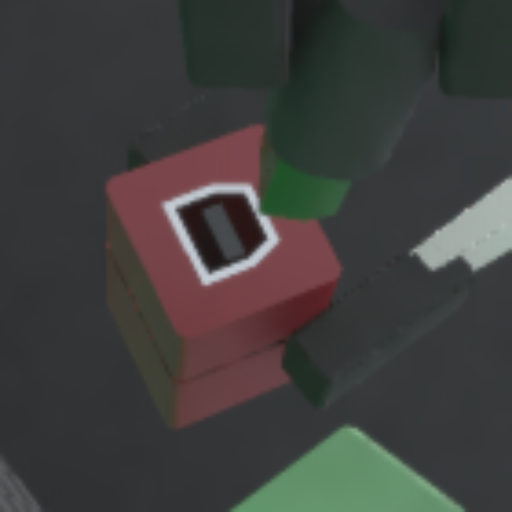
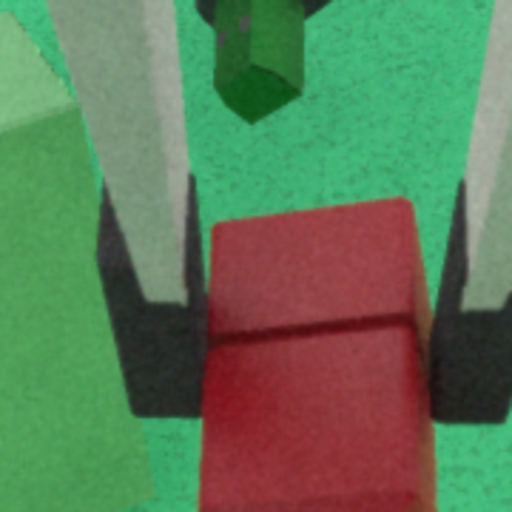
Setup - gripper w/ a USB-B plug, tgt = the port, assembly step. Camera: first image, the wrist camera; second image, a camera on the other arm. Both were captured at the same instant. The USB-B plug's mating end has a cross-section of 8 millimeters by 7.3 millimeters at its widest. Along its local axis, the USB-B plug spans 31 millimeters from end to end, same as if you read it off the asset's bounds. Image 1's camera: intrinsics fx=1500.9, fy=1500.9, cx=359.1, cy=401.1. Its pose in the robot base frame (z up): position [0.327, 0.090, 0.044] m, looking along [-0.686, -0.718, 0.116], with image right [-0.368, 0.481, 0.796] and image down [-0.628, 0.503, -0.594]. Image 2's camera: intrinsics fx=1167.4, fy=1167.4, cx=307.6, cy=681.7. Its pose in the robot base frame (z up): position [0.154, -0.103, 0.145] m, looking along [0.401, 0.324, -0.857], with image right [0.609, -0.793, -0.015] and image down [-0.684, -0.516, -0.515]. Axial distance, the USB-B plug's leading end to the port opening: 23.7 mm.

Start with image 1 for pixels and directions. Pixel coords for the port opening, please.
[224, 228]
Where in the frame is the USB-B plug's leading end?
[297, 183]
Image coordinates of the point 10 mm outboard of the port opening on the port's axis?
[231, 186]
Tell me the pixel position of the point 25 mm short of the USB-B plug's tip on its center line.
[367, 19]
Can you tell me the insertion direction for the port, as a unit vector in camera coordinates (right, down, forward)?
[-0.16, 0.32, 0.93]
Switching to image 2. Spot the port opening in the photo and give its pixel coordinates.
[326, 274]
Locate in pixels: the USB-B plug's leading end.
[254, 95]
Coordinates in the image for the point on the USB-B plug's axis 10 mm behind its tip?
[256, 17]
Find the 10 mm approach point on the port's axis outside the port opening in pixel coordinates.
[327, 196]
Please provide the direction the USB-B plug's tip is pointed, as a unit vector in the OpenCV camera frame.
[0.00, 0.98, -0.21]
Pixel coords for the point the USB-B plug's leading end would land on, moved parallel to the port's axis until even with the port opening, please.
[248, 272]
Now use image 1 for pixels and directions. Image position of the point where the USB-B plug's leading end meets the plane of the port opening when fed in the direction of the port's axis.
[271, 284]
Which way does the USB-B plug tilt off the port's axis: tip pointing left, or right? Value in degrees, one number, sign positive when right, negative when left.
-5
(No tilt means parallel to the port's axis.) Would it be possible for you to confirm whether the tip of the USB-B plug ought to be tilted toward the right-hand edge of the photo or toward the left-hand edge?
It ought to be tilted toward the right-hand edge.
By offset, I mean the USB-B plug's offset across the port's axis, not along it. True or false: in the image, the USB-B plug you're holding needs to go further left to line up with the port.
True
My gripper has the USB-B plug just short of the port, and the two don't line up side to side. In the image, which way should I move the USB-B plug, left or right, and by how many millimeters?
Left, 6.2 mm
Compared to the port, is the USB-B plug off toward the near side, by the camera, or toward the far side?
Toward the near side, 5.3 mm.
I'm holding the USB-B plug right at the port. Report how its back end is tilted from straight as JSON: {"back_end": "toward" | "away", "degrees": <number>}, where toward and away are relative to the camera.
{"back_end": "away", "degrees": 5}
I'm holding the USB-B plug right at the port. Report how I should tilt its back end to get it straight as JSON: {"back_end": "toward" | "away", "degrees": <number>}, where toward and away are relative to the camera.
{"back_end": "toward", "degrees": 5}
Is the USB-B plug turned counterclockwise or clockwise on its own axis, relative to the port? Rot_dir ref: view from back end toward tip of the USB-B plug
Clockwise
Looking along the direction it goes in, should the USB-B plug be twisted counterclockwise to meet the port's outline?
Yes.
